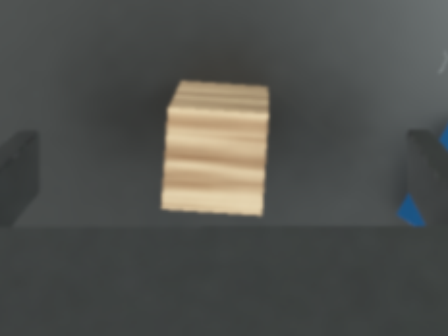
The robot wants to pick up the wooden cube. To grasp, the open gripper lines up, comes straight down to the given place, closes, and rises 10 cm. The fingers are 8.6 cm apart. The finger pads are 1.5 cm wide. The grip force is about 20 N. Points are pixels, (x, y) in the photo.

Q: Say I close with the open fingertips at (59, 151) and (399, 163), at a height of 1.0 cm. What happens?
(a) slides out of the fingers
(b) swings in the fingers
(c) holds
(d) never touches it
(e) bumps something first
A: c
